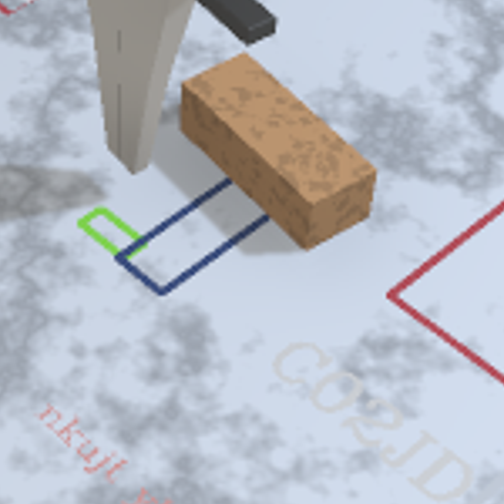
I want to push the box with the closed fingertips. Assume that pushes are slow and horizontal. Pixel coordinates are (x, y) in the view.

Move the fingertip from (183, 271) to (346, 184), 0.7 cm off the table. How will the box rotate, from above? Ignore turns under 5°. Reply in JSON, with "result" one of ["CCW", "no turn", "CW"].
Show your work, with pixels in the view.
In the view, it goes mostly right.
The center of mass is at (274, 148). Projected to the push's height, it's at (274, 154).
The push's line passes below the center of mass.
Pushing right, below the center of mass, turns it counterclockwise.
Answer: {"result": "CCW"}
